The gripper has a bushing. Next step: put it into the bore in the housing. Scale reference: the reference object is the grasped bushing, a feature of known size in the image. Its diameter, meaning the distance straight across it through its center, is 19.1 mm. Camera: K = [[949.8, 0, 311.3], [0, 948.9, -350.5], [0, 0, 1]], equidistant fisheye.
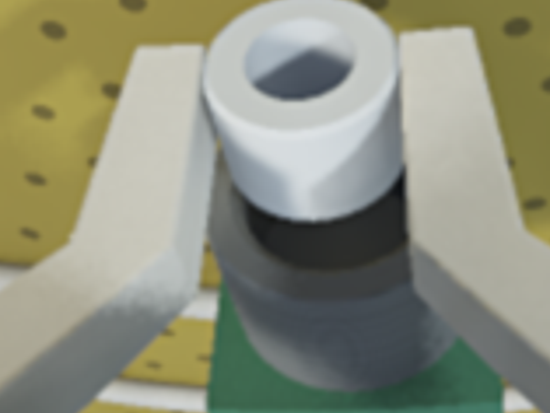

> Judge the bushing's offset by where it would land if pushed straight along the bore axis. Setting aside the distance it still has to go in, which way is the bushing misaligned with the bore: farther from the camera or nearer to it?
Nearer
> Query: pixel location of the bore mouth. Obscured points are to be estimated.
(333, 187)
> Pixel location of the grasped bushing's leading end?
(317, 146)
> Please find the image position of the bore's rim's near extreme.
(350, 263)
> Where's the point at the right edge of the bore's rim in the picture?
(426, 167)
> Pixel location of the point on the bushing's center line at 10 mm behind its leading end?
(305, 87)
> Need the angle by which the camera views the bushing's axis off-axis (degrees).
38
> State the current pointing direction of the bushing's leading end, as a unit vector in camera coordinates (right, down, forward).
[0.12, 0.91, 0.38]
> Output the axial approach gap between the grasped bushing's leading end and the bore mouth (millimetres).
10.2
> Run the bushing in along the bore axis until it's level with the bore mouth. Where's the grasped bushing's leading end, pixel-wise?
(328, 198)
